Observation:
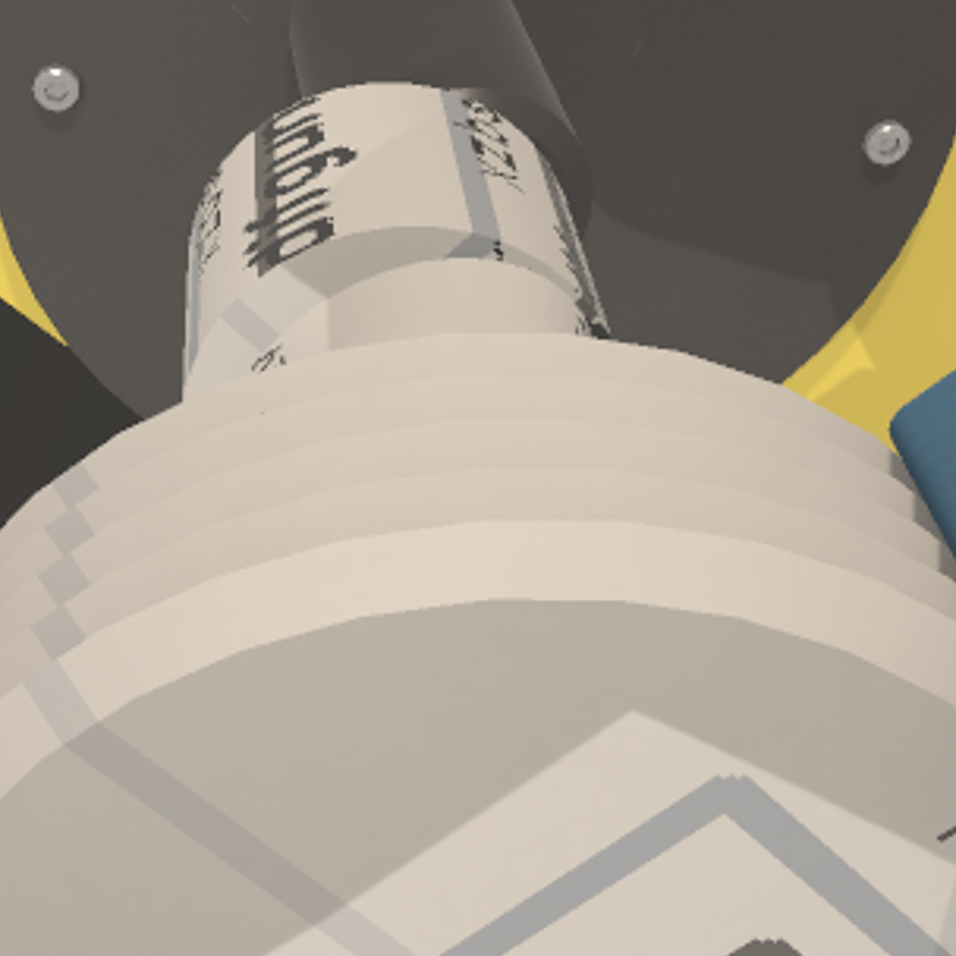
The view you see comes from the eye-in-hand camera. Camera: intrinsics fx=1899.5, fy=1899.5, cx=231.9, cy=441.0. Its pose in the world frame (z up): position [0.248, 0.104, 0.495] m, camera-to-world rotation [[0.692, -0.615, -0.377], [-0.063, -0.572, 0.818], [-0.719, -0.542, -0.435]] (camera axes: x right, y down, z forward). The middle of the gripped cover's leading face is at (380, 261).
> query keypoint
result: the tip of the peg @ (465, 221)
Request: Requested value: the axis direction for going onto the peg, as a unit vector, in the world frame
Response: [0.00, 1.00, 0.00]
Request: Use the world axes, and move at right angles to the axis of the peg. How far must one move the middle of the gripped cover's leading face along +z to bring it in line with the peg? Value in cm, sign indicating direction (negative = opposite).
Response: -0.81
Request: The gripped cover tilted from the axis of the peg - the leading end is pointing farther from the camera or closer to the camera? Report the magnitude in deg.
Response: farther, 3°
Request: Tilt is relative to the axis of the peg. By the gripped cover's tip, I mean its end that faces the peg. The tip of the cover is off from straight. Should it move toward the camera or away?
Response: toward
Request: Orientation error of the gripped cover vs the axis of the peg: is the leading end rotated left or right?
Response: right
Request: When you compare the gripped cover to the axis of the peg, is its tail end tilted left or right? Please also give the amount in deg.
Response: left, 3°
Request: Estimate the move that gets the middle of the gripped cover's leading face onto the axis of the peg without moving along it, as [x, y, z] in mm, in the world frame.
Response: [4.0, 0.0, -8.1]
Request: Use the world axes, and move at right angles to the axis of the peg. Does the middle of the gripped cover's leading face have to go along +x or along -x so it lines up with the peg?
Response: +x
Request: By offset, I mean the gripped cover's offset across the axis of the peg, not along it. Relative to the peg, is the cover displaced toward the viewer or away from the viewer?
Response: Toward the viewer
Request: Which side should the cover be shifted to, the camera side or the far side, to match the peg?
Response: The far side, 5.2 mm.
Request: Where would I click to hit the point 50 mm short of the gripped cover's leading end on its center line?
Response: (440, 688)
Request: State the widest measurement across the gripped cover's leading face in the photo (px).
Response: 384 px
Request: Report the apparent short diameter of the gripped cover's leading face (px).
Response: 338 px
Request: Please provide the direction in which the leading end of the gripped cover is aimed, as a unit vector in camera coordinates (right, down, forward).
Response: [0.00, -0.54, 0.84]
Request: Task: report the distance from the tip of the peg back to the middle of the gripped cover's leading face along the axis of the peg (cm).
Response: 1.09 cm
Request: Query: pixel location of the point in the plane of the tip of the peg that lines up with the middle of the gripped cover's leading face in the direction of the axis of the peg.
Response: (363, 194)
